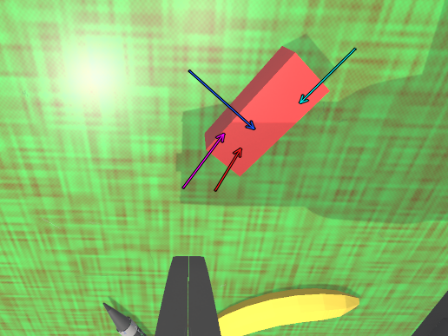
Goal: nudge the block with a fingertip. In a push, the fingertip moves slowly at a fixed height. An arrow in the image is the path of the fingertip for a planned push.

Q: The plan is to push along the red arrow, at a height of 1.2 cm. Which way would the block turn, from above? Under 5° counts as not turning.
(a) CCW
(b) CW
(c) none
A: c

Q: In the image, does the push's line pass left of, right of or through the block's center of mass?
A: Through it

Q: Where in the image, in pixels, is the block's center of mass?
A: (259, 114)

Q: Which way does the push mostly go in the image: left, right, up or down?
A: up

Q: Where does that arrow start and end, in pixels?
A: From (215, 190) to (240, 148)
